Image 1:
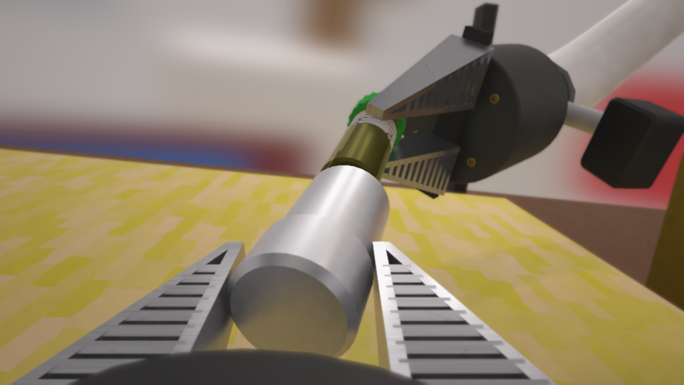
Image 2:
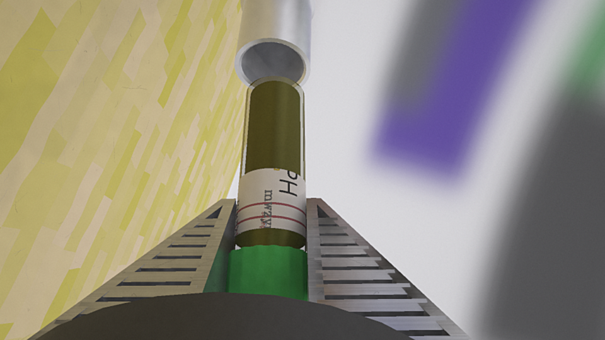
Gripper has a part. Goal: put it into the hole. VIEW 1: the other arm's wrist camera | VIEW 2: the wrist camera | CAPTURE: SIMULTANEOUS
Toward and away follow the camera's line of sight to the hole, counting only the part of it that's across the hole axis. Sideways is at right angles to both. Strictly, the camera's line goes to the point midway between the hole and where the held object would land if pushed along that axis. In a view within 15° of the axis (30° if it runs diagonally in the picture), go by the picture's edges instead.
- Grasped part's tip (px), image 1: (346, 186)
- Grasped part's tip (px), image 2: (275, 94)
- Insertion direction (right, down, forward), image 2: [0.02, -0.85, 0.52]
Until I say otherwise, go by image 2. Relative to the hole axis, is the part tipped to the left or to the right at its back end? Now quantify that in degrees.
2° right
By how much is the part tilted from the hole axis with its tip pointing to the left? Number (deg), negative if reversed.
2
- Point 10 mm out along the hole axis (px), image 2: (270, 89)
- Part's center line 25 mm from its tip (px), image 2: (273, 154)
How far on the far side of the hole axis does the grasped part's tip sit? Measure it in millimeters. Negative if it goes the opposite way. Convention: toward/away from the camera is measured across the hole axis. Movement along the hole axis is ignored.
3
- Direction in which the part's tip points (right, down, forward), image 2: [-0.01, -0.87, 0.50]
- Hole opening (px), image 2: (272, 68)
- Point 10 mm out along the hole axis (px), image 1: (354, 192)
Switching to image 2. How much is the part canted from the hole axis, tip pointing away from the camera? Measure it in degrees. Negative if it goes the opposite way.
-1
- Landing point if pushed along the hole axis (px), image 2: (277, 74)
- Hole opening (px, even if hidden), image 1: (347, 205)
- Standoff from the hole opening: 10 mm
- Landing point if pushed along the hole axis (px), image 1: (339, 198)
